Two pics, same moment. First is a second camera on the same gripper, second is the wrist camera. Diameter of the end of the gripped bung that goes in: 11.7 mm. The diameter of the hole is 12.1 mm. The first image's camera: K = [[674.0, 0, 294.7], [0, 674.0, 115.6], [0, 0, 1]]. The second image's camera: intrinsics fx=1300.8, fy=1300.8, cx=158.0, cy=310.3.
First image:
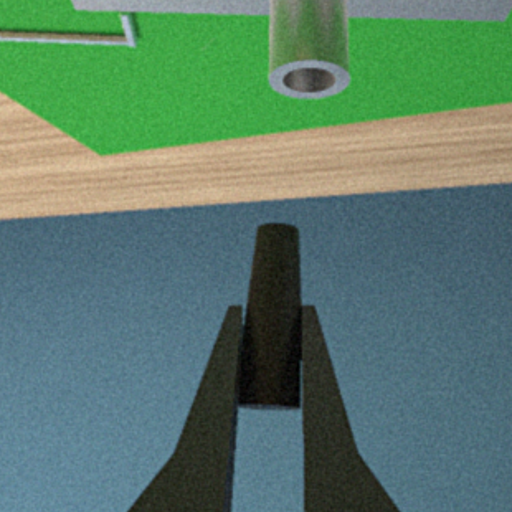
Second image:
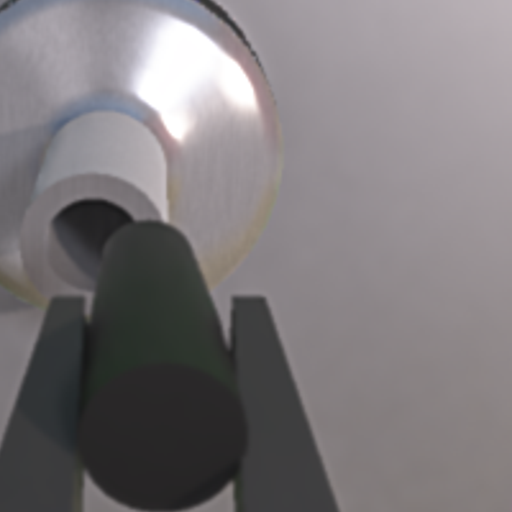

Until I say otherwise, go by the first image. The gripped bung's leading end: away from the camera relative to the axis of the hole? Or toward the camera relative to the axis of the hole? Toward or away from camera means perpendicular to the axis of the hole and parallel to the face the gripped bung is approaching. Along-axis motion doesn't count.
away

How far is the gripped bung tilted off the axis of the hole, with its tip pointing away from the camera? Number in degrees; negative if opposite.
3

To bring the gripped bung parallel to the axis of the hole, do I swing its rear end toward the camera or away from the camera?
away

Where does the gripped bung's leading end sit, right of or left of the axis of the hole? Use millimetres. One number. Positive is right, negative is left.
-7

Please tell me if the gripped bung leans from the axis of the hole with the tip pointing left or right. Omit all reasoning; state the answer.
right
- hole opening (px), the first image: (309, 80)
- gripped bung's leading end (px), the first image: (278, 229)
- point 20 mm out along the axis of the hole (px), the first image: (310, 163)
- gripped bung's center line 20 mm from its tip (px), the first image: (273, 324)
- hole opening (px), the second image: (93, 245)
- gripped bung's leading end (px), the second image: (148, 264)
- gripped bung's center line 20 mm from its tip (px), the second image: (155, 350)
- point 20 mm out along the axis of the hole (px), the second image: (85, 301)
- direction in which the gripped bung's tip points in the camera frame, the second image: [-0.04, -0.39, 0.92]
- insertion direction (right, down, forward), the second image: [0.00, -0.35, 0.94]
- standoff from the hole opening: 32 mm
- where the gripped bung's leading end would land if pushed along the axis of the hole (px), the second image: (150, 180)
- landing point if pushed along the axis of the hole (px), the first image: (279, 96)

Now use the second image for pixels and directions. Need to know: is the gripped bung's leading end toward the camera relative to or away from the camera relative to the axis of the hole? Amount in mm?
9 mm toward

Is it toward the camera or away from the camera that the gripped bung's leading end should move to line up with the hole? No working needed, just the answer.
away
